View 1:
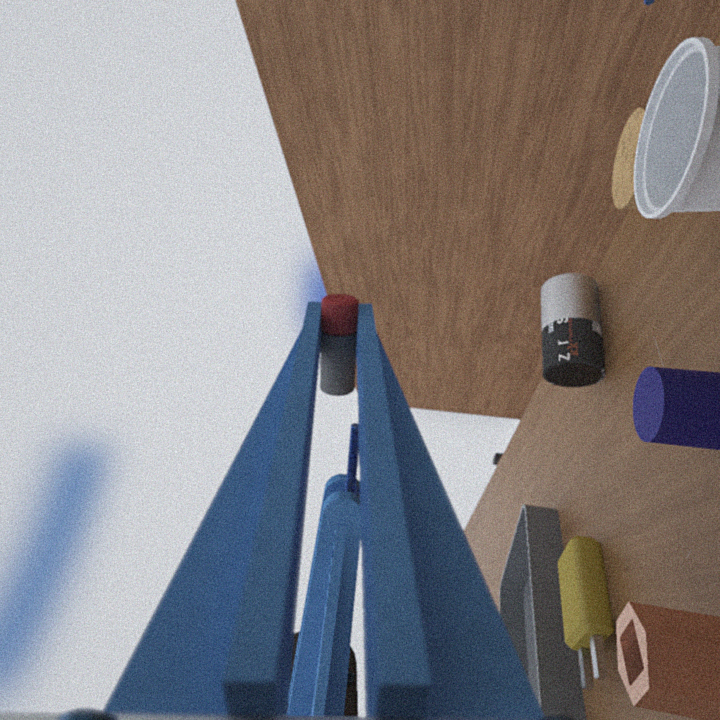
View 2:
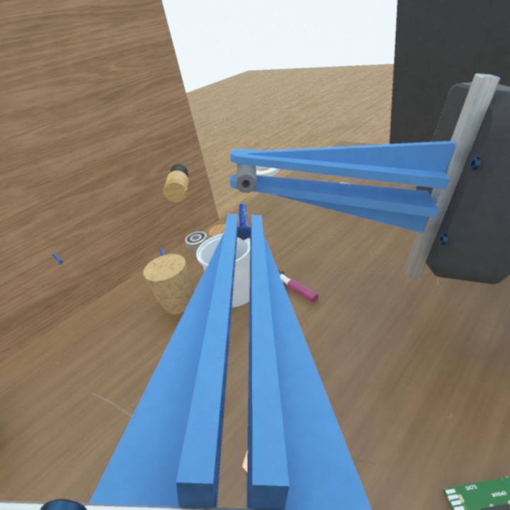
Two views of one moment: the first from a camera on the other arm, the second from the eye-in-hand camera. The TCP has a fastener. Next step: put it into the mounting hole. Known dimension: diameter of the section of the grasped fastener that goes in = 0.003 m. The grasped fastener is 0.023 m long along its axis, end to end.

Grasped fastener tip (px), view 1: (355, 425)
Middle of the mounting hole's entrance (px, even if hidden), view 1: (337, 389)
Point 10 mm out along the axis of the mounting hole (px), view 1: (336, 424)
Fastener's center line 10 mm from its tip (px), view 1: (353, 458)
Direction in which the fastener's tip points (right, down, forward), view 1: [0.08, -0.95, -0.30]
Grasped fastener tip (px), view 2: (242, 206)
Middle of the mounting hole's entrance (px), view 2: (246, 183)
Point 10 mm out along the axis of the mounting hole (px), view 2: (245, 193)
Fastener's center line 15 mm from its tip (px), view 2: (243, 223)
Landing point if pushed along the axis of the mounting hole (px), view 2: (243, 194)
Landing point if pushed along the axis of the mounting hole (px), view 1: (357, 388)
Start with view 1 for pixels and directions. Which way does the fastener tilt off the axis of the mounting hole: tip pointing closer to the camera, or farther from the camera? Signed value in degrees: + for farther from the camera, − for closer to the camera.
2.9
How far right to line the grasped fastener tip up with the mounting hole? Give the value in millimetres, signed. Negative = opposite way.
-5.3
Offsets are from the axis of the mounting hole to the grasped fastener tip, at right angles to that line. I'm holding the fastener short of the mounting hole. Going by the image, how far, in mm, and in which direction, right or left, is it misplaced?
5.3 mm, right
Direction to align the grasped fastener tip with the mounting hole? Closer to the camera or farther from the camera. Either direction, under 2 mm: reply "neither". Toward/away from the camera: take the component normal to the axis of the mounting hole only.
neither
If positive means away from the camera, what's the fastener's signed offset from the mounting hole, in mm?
+1.2 mm
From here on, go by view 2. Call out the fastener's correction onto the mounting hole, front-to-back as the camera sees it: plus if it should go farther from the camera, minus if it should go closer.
-5.3 mm
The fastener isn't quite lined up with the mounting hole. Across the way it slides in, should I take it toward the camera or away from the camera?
toward
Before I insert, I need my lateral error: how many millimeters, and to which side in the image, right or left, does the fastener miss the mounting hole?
1.0 mm, left
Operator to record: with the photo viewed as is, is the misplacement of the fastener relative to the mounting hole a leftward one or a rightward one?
Leftward
